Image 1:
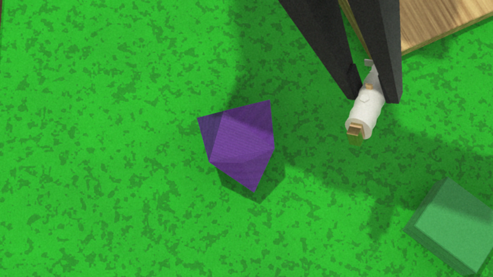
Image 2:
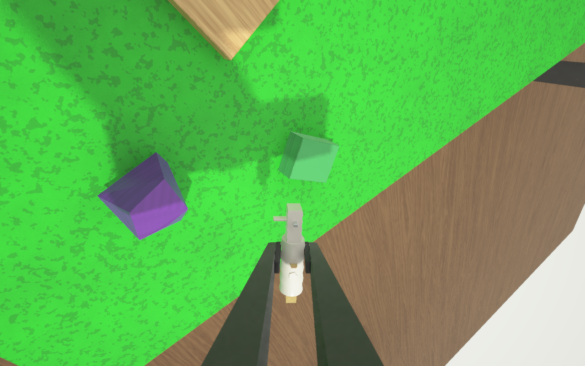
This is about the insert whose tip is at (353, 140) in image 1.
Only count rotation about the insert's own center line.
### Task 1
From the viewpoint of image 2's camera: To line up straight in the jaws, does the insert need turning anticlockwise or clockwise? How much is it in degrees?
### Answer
clockwise, 5 degrees
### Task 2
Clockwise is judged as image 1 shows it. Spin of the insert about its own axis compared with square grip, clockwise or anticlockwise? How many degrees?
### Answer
clockwise, 5 degrees
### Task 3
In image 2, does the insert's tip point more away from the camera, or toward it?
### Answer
away
